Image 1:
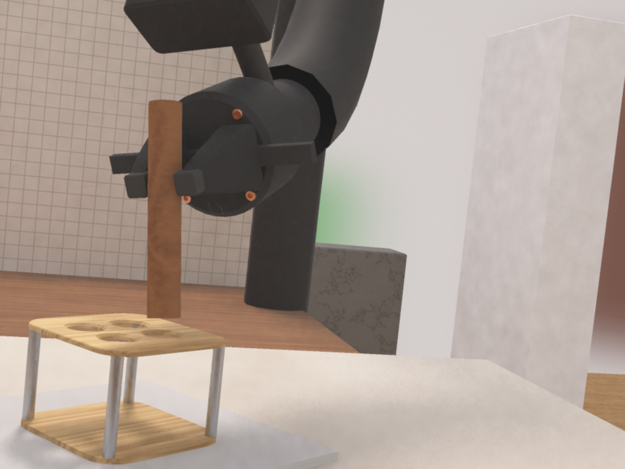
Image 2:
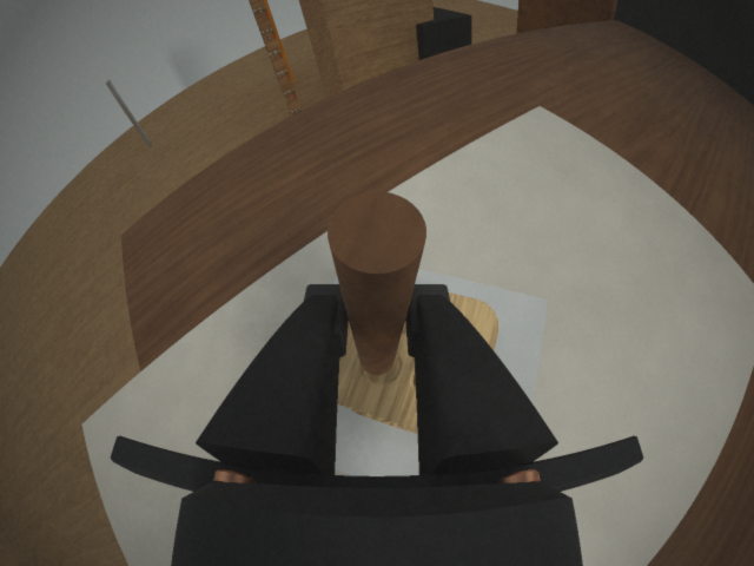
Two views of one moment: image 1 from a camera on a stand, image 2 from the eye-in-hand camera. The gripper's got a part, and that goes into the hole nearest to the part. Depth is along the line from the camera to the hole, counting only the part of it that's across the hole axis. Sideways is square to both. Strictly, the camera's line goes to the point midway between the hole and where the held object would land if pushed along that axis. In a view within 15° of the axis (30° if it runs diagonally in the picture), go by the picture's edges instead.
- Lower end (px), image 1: [163, 317]
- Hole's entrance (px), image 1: [162, 333]
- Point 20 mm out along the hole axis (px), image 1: [166, 286]
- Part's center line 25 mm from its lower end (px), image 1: [164, 258]
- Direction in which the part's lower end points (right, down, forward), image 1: [0.00, 1.00, -0.05]
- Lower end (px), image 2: [376, 358]
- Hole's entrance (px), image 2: [380, 364]
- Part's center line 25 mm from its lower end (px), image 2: [376, 343]
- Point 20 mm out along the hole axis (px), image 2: [373, 351]
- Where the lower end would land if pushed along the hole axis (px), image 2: [379, 362]
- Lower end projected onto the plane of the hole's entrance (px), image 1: [162, 334]

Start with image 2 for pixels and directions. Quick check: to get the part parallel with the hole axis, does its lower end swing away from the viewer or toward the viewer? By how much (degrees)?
8° toward

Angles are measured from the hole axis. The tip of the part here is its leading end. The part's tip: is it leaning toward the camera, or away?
away

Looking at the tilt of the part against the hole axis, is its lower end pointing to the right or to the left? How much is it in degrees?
5° left

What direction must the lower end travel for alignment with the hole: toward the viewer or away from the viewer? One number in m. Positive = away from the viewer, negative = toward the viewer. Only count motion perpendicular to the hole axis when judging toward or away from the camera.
-0.001

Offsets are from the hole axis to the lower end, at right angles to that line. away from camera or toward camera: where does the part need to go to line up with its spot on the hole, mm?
toward camera, 1 mm
